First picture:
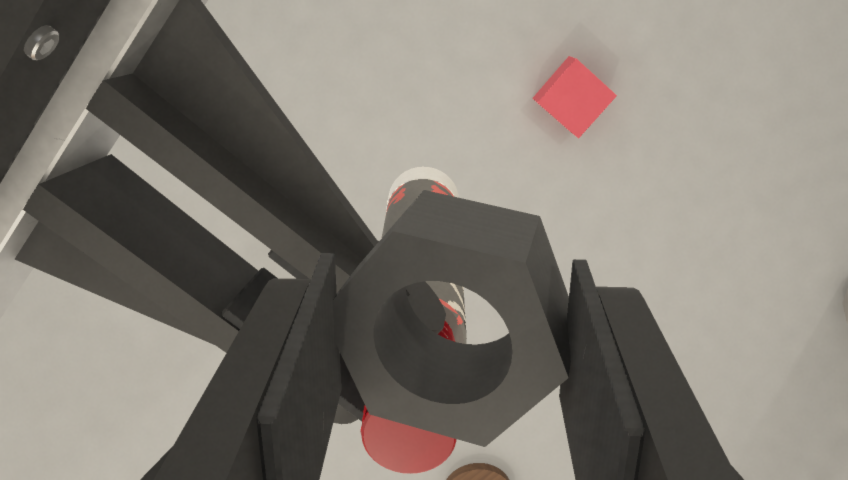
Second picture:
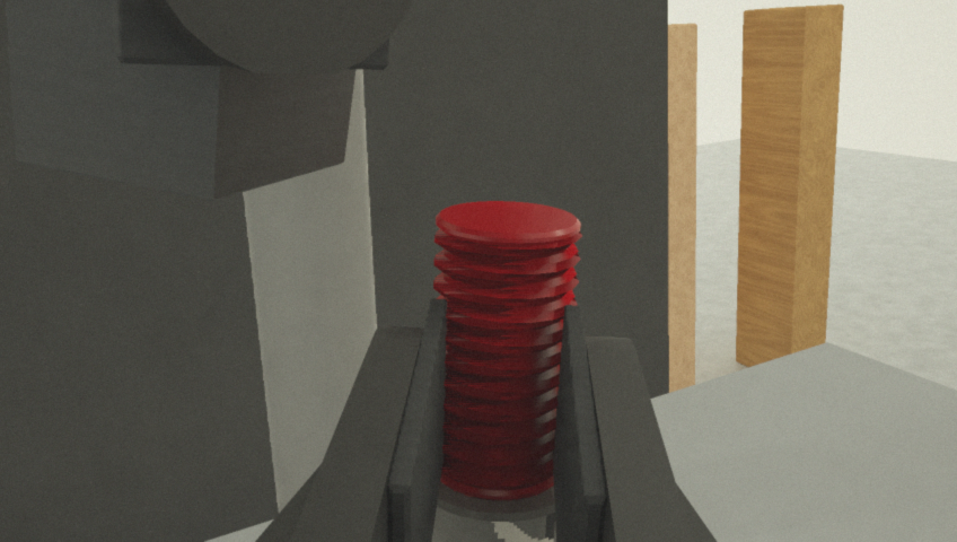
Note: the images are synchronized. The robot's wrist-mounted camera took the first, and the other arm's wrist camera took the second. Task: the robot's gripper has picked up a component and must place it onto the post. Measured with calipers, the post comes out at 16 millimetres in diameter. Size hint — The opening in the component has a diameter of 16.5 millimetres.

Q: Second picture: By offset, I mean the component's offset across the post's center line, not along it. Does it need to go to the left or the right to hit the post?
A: right
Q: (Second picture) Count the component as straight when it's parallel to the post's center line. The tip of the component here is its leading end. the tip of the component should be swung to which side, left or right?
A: right
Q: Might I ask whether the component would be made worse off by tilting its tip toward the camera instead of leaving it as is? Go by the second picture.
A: No
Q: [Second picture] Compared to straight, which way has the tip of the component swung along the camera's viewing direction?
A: Away from the camera
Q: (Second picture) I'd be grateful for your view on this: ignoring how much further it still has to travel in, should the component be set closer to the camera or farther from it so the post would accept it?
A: farther
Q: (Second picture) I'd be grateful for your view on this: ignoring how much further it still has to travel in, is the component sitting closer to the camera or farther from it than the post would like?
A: closer
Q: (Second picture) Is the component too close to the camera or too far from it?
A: Too close
